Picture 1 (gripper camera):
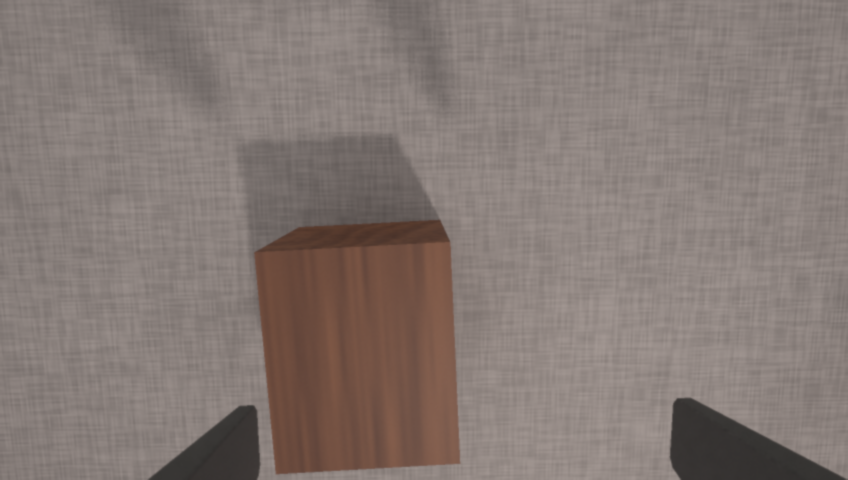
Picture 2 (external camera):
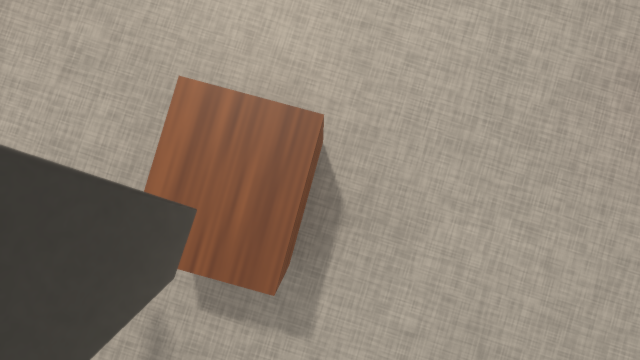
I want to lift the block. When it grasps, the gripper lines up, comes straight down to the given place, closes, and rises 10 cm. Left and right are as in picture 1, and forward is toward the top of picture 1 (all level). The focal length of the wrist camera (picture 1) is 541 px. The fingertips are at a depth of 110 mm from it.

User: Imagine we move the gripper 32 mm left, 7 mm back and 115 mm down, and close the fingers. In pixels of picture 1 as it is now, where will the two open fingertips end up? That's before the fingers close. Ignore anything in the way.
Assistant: (261, 314) and (464, 311)

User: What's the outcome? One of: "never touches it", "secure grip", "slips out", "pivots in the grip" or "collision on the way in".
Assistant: secure grip

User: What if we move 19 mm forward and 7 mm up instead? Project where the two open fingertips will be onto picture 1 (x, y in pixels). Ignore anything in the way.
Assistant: (243, 360) and (696, 353)

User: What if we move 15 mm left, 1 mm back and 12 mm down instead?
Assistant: (207, 415) and (582, 409)

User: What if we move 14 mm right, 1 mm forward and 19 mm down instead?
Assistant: (340, 393) and (690, 387)
